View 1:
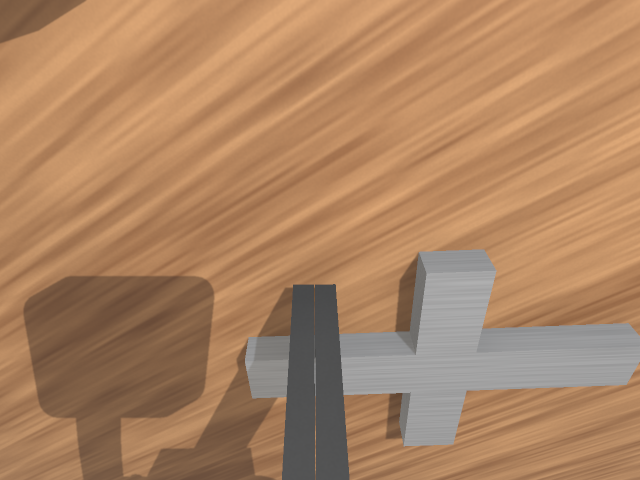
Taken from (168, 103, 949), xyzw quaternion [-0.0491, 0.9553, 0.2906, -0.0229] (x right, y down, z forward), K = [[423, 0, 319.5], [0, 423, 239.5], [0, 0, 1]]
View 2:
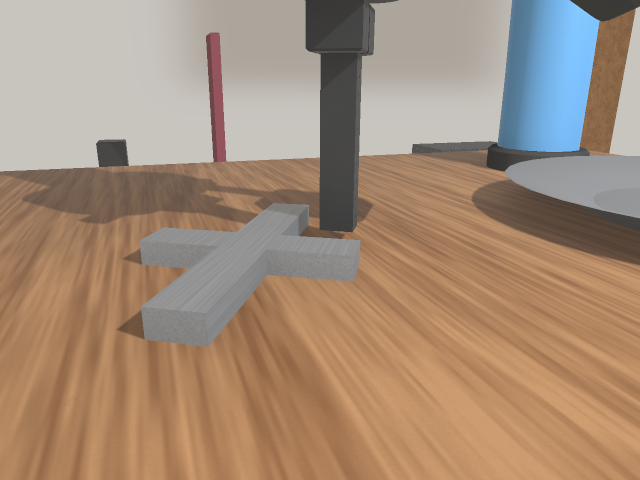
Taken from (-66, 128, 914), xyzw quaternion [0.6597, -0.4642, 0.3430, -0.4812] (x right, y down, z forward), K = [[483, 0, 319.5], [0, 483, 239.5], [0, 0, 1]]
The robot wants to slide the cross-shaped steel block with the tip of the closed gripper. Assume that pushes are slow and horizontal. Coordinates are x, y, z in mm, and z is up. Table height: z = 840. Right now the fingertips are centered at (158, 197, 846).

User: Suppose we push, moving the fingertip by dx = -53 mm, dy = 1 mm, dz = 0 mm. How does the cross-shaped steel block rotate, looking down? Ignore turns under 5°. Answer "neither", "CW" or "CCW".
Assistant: CW

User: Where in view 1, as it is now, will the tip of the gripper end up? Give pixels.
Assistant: (471, 317)

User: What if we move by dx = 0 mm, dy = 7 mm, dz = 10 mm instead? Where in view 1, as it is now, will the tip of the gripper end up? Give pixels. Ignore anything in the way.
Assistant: (312, 342)

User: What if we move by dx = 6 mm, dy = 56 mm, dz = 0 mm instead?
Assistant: (285, 406)

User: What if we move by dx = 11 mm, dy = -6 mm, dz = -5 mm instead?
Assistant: (281, 276)

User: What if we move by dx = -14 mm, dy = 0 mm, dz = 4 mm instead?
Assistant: (358, 315)

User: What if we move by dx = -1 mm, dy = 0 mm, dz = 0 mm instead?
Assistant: (317, 304)
